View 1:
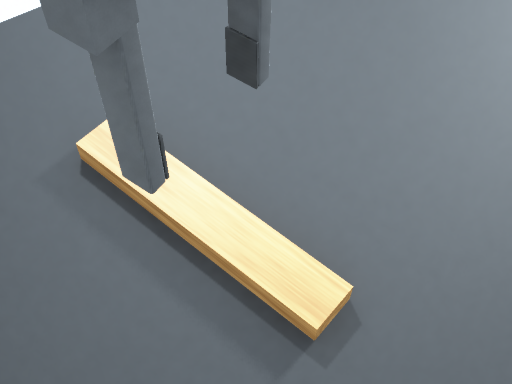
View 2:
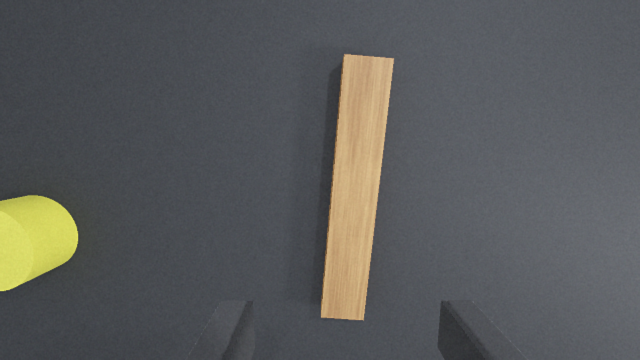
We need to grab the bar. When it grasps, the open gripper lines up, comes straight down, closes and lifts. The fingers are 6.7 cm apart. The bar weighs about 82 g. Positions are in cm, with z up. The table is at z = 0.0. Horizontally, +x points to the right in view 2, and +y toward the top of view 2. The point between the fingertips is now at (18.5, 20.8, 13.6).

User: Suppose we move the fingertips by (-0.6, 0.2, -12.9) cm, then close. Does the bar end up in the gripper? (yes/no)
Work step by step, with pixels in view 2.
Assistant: Open fingertips: (284, 216) and (363, 216)
Their height above the table: 0.7 cm
Way in: a finger hits the bar at (376, 210).
Answer: no
